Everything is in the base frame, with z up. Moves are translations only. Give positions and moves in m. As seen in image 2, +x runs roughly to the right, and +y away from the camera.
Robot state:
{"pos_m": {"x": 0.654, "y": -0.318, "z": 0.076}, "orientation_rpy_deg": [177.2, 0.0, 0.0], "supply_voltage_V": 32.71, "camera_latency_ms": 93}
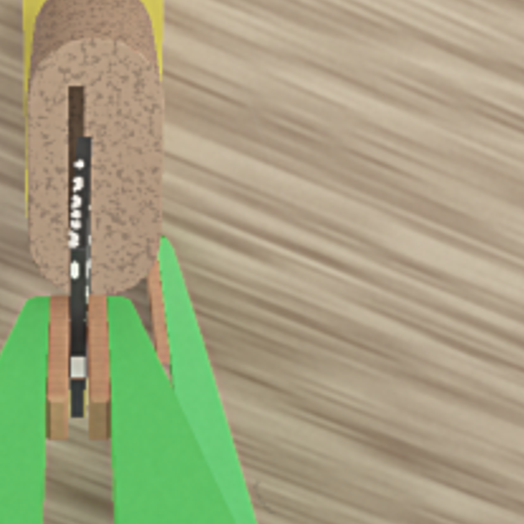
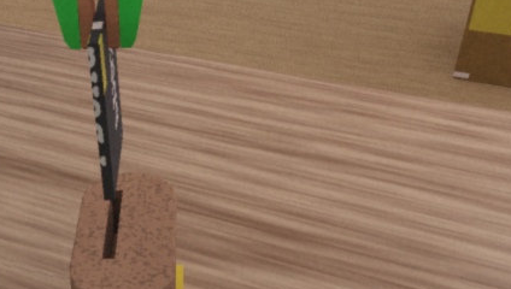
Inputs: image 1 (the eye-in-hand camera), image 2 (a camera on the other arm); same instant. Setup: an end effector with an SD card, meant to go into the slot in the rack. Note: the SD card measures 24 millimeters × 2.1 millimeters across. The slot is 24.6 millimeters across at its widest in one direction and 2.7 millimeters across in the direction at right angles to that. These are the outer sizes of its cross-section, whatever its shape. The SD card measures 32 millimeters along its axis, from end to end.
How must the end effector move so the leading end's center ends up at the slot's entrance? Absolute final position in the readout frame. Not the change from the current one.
{"x": 0.653, "y": -0.317, "z": 0.061}

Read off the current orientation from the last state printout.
[177.2, 0.0, 0.0]
